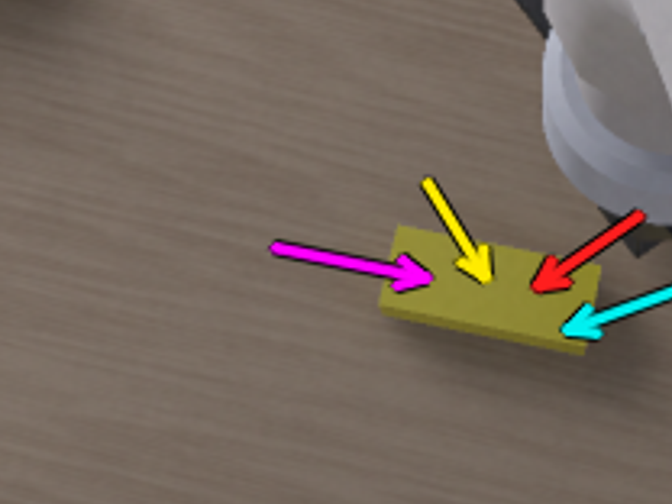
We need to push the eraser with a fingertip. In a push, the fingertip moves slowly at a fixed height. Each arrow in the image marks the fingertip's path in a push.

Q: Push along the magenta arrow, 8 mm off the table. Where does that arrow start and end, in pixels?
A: From [276, 248] to [425, 278]

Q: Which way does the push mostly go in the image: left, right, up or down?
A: right

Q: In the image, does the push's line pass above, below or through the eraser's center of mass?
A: Through it

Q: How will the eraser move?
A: It slides along with almost no turn.
